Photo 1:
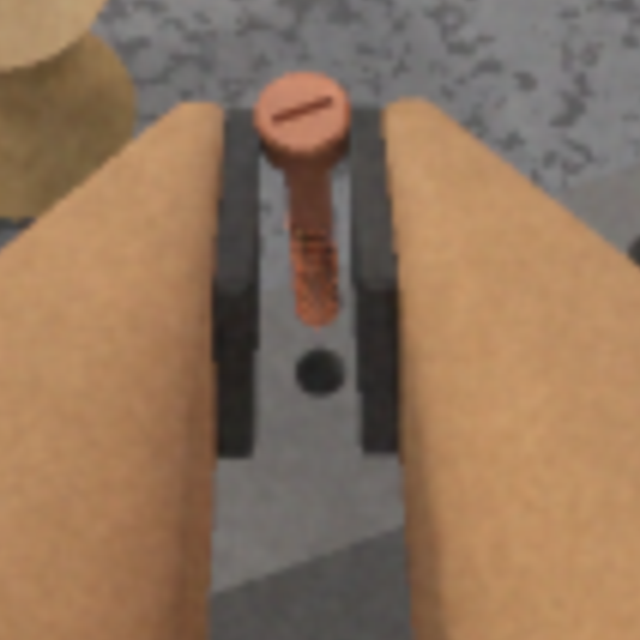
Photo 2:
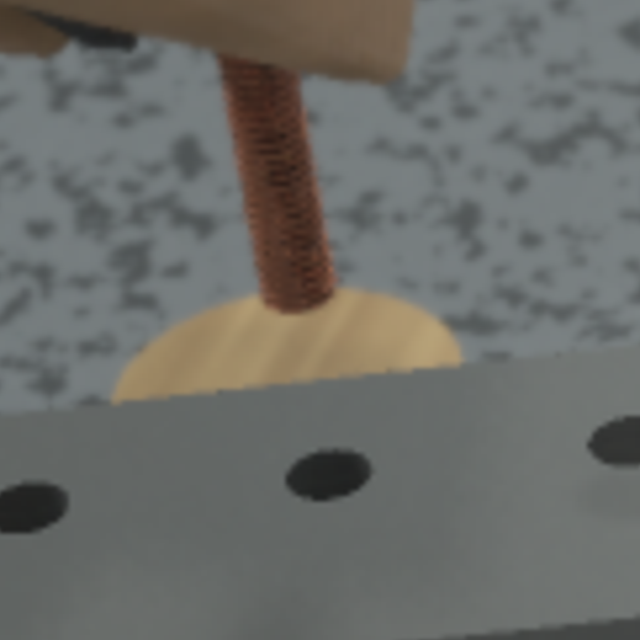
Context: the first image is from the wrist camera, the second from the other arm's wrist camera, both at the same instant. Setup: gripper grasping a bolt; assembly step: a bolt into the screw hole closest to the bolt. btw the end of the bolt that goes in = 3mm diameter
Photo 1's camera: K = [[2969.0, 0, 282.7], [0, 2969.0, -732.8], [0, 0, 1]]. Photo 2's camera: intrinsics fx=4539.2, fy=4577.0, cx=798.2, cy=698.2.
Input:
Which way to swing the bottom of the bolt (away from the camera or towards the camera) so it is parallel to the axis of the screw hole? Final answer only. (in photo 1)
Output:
Away
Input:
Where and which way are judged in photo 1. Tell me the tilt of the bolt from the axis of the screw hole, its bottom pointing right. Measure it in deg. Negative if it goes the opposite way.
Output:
1
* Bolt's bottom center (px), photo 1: (318, 307)
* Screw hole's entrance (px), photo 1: (320, 372)
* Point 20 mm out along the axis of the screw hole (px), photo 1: (314, 217)
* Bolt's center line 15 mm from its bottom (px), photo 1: (308, 178)
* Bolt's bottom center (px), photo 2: (299, 296)
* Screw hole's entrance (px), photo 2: (328, 474)
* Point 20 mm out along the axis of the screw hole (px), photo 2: (249, 32)
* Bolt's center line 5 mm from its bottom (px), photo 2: (278, 182)
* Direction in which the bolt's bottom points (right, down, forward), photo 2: [0.09, 0.81, 0.58]
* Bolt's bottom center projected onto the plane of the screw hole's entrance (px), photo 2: (331, 471)
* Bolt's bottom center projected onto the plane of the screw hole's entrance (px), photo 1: (320, 369)
